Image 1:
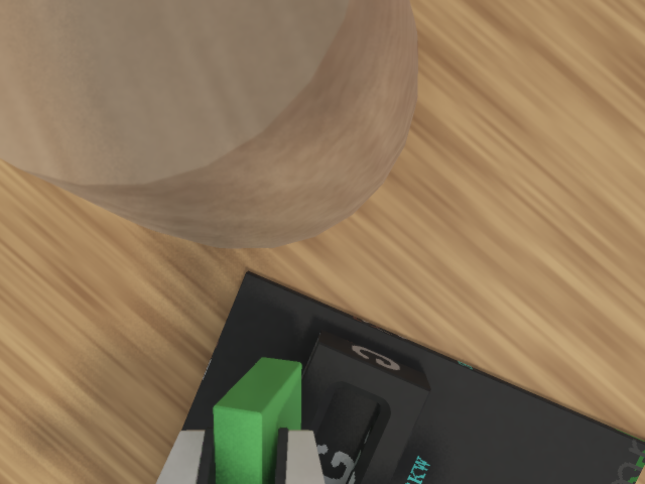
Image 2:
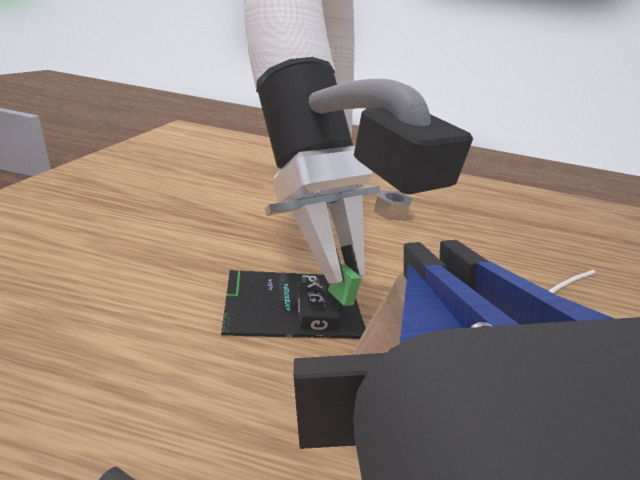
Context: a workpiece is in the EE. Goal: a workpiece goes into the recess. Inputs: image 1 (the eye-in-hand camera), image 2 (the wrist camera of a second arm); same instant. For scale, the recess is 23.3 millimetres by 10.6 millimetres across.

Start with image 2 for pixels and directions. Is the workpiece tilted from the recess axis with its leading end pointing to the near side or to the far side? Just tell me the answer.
Near side

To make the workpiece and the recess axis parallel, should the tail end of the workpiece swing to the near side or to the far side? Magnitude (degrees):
13° to the near side

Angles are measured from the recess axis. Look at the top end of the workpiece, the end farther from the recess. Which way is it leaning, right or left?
Right

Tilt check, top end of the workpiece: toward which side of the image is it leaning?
Right

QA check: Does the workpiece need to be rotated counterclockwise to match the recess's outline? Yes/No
No

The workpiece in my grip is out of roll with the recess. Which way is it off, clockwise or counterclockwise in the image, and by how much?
Counterclockwise, by 21°.

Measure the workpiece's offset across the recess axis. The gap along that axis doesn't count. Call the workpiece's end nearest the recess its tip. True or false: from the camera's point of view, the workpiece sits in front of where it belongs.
True

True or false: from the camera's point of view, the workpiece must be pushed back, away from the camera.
True
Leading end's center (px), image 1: x=281, y=408
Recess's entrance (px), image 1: x=338, y=447
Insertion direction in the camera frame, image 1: [0.07, -0.07, 1.00]
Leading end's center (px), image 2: x=340, y=297
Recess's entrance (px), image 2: x=317, y=298
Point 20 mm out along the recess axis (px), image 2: x=322, y=276
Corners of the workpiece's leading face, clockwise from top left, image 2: x=327, y=290, x=337, y=290, x=353, y=305, x=343, y=305
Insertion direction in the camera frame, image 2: [-0.13, 0.85, 0.50]
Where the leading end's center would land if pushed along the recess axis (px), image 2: x=338, y=304
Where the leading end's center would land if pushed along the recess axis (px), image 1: x=285, y=397

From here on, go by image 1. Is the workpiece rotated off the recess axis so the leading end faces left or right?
Right

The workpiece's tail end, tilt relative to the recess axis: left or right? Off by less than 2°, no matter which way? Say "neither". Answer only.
Left
